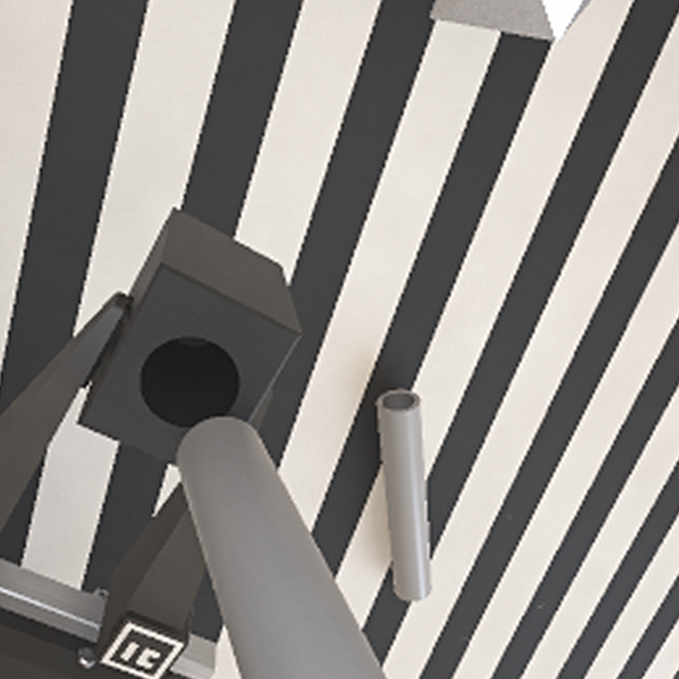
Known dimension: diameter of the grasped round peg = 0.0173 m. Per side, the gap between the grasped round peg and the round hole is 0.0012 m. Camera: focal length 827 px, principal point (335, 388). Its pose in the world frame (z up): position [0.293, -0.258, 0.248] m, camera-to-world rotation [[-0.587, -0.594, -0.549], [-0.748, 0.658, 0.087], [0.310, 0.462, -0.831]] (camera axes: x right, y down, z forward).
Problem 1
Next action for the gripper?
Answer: Tilt the grasped round peg's rear end 10 degrees left, pivoting on its tip. Move the grasped round peg 6.2 mm left and 12.9 mm to the near side. Then guide it straight in.

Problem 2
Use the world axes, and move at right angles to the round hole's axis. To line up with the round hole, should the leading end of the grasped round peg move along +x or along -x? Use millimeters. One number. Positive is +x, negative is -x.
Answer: 13.4

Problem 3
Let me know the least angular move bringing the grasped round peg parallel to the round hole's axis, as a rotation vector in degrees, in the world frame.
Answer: [-8, 6, 1]

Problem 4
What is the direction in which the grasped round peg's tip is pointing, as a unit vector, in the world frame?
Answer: [-0.09, 0.06, -0.99]

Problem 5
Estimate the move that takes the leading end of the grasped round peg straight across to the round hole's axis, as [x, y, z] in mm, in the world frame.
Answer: [13.4, -4.5, -2.2]

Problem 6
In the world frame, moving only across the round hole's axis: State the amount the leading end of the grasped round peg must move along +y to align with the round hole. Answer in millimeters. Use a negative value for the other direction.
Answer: -4.5

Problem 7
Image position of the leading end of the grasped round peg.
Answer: (220, 456)

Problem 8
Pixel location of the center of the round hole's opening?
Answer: (190, 383)

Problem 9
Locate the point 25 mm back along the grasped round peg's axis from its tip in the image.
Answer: (246, 519)

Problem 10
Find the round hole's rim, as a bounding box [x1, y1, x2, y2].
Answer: [139, 337, 239, 427]

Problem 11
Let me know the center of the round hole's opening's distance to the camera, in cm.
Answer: 16.8 cm

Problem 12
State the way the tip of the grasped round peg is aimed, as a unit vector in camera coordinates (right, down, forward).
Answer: [-0.30, -0.37, 0.88]

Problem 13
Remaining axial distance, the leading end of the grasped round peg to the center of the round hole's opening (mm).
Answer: 6.6 mm

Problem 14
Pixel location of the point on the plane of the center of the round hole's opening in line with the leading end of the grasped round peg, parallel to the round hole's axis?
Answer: (220, 441)

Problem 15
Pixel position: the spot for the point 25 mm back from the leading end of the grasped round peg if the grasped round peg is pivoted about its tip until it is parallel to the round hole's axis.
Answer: (221, 523)
